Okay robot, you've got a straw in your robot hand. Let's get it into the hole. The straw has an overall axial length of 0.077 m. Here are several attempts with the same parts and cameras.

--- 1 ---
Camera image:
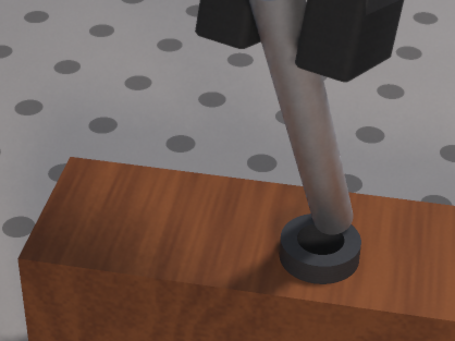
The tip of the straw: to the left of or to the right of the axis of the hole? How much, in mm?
2.1 mm right
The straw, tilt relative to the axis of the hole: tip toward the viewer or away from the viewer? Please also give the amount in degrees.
24 degrees away
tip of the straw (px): (332, 216)
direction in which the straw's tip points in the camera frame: [0.21, 0.52, 0.83]

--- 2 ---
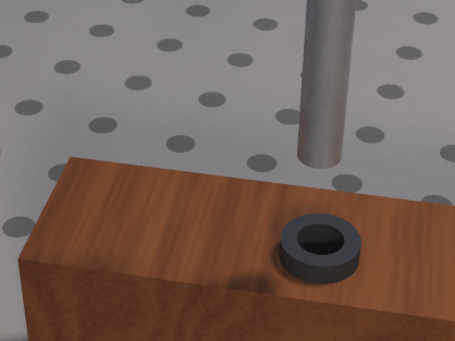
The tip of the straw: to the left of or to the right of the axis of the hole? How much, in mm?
1.6 mm left
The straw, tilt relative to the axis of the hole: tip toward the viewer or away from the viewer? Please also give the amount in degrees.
0 degrees
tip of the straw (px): (319, 155)
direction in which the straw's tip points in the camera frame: [-0.01, 0.81, 0.58]

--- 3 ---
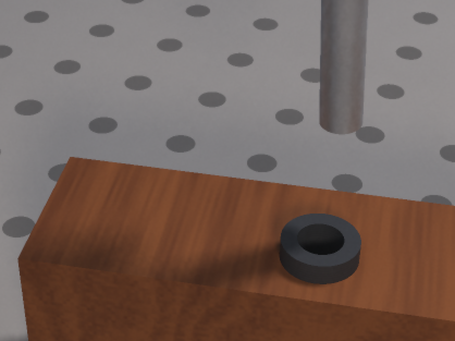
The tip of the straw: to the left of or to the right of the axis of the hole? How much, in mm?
2.0 mm right
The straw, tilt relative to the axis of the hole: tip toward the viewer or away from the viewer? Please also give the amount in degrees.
1 degree away
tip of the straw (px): (341, 121)
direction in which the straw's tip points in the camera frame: [0.04, 0.80, 0.60]
